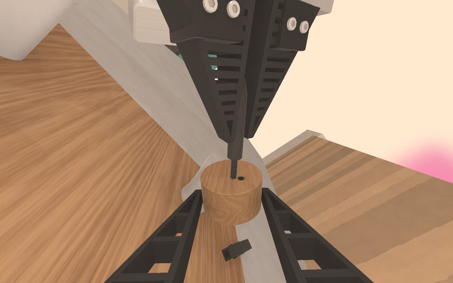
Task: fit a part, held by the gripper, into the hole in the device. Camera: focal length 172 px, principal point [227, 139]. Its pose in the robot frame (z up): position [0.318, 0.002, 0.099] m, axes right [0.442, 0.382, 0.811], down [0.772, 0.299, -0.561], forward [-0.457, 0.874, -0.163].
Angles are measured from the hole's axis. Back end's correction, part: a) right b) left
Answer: b
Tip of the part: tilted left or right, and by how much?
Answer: Left by 4°
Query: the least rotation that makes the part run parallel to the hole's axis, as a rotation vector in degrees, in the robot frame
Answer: [2, -3, -1]
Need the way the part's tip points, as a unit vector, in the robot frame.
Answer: [0.51, 0.60, -0.61]
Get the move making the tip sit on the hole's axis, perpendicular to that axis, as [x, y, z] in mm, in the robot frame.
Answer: [2.2, 1.3, 3.7]
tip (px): [233, 177]
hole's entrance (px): [241, 178]
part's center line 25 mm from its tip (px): [235, 138]
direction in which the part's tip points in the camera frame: [-0.04, 0.92, 0.39]
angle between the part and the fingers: 0°
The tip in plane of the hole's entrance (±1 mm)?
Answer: yes
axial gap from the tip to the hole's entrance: 0.2 mm
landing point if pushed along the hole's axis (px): [233, 178]
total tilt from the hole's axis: 4°
